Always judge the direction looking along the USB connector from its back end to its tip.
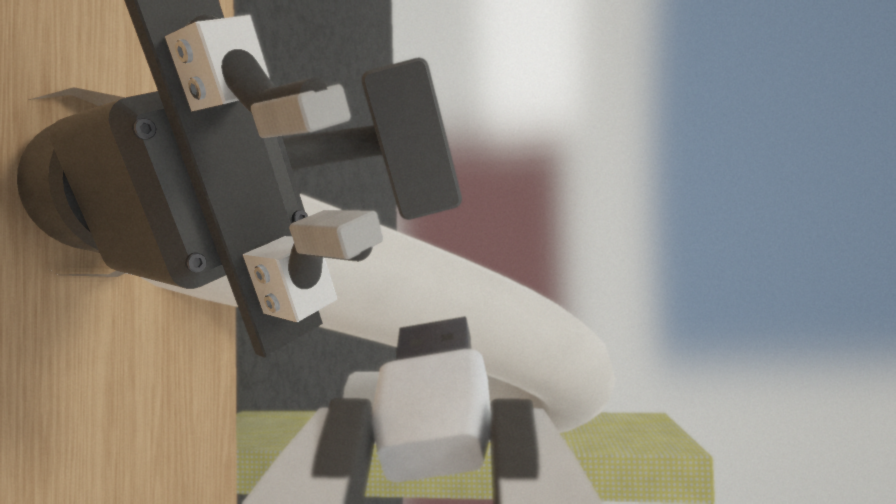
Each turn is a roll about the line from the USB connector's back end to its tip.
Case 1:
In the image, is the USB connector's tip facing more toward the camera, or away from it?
away
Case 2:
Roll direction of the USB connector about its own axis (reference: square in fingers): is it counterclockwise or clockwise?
counterclockwise
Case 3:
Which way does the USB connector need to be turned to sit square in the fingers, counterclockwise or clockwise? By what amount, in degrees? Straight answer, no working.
10° clockwise
